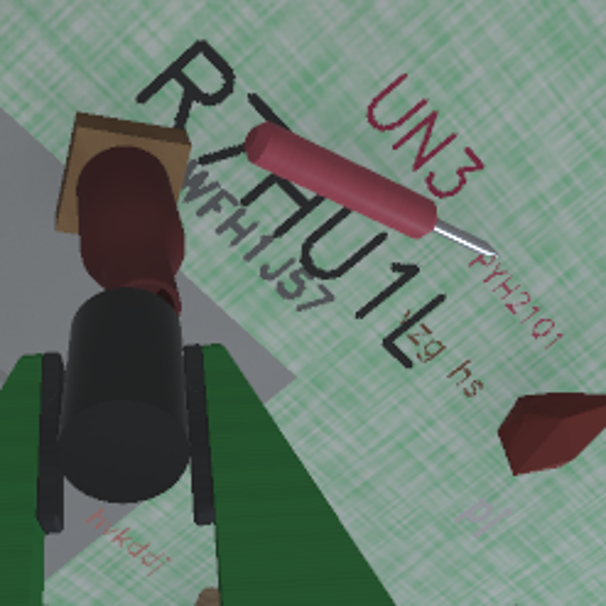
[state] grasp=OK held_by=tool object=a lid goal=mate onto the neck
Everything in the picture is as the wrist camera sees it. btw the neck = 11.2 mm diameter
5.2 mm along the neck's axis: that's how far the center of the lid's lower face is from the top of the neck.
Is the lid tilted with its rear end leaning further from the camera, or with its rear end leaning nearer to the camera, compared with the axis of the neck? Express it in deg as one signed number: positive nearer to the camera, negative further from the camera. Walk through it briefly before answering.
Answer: If it were straight, the lid would be seen about 34° from end-on
It's seen about 36° from end-on
Its rear end leans 36 - 34 = 2° further from the camera, so its leading end points nearer to the camera
So: -2
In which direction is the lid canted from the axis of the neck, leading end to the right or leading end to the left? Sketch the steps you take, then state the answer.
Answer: Leading end at (126, 333)
20 mm back along its center line: (123, 431)
If it were straight, that would be at (138, 426)
The difference has a component of 15.5 px to the left
At about 8.13 px/mm, that's 15.5 / 8.13 = 1.9 mm
Its rear end leans asin(1.9 / 20) = 5° that way, so its leading end points to the right
So: Right
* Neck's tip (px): (144, 310)
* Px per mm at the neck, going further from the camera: 5.7
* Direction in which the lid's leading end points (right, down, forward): [-0.02, -0.39, 0.92]
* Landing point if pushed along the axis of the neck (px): (123, 313)
